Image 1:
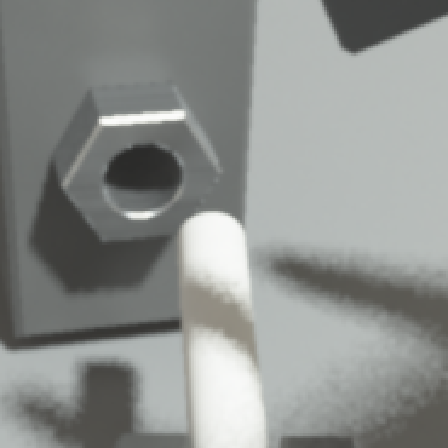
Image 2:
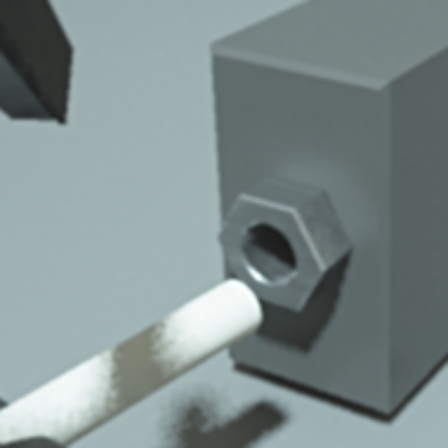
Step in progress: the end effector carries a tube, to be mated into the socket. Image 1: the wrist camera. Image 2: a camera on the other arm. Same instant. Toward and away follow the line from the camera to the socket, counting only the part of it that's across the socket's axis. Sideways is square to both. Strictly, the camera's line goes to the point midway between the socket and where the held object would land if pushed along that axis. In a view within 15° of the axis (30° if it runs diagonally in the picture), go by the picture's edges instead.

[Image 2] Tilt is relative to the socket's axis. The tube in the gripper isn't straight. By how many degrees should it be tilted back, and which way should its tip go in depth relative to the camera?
9°, tip away from the camera
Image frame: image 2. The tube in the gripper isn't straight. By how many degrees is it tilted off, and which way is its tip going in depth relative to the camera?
9°, tip toward the camera
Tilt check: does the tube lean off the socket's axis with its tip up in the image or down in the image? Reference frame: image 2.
Down
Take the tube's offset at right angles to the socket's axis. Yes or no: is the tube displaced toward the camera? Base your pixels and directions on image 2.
Yes
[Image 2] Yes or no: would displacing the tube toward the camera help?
No
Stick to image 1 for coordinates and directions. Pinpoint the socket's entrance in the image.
(143, 180)
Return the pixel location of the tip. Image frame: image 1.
(210, 240)
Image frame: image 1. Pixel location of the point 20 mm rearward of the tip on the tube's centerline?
(221, 364)
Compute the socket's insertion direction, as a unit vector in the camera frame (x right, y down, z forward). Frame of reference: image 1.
[-0.24, -0.65, 0.72]
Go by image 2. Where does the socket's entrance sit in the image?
(268, 254)
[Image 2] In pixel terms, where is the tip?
(240, 306)
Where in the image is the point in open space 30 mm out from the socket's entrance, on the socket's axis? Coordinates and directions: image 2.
(119, 360)
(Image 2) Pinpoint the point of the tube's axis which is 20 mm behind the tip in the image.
(114, 381)
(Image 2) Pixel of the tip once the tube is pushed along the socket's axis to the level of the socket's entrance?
(297, 263)
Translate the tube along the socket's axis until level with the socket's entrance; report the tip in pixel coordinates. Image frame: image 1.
(185, 178)
